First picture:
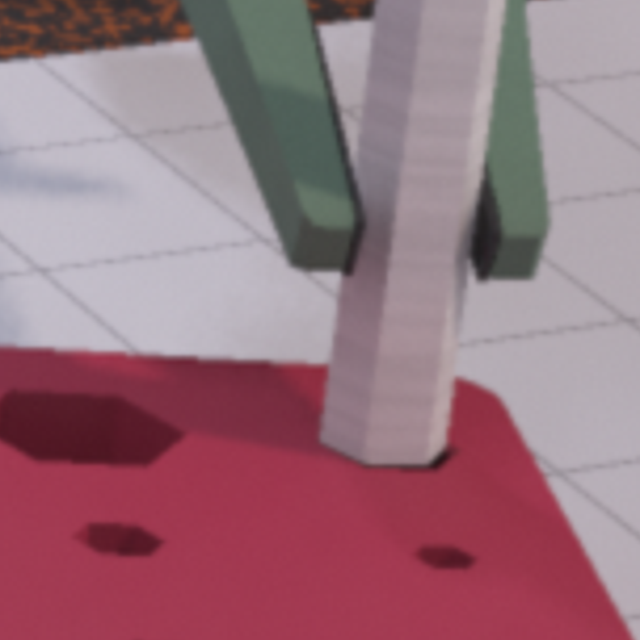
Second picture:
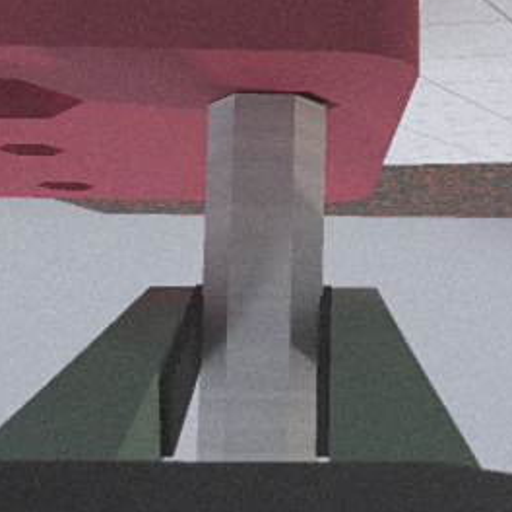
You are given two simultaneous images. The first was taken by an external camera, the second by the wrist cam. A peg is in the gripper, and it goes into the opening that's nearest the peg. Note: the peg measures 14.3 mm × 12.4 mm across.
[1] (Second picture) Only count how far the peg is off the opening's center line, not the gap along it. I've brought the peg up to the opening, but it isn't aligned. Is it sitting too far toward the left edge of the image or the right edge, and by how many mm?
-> The left edge, 0.8 mm

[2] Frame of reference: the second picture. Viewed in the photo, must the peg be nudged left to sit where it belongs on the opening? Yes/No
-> No

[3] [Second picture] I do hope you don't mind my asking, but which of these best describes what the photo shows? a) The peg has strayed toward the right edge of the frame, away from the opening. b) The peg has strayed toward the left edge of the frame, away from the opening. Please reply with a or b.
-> b
